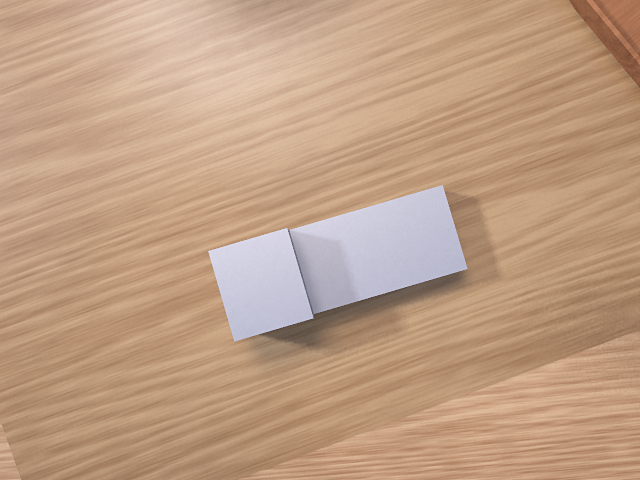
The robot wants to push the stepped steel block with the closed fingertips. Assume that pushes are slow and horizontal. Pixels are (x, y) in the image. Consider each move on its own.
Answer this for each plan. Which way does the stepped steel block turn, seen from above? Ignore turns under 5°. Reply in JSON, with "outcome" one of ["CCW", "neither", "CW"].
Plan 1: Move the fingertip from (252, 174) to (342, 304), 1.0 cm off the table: {"outcome": "CCW"}
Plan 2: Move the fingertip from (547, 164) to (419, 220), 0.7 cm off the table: {"outcome": "neither"}
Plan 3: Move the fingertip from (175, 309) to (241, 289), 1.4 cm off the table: {"outcome": "neither"}
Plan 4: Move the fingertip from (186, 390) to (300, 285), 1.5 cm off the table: {"outcome": "neither"}
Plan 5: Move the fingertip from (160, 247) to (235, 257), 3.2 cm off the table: {"outcome": "neither"}
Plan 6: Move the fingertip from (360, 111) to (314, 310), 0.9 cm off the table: {"outcome": "CW"}
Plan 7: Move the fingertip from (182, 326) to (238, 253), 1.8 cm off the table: {"outcome": "CW"}
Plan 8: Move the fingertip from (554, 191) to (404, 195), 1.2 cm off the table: {"outcome": "CCW"}
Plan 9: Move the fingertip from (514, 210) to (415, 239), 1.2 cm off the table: {"outcome": "neither"}
